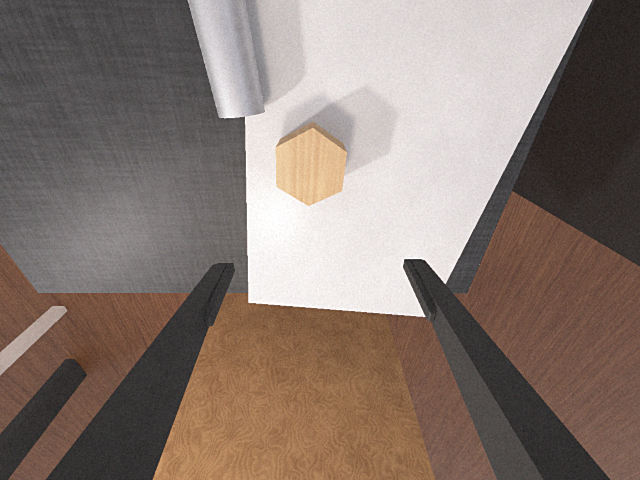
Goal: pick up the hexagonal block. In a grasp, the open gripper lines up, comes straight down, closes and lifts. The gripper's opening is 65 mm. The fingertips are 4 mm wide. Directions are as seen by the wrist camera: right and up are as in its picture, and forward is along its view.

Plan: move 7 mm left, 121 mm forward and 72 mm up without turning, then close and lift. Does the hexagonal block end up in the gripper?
Yes.

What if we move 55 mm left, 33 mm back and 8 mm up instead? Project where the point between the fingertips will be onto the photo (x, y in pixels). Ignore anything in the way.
(107, 245)

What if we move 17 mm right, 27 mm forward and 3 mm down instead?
(354, 264)

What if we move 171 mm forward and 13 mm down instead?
(319, 261)

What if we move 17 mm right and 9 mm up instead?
(362, 241)
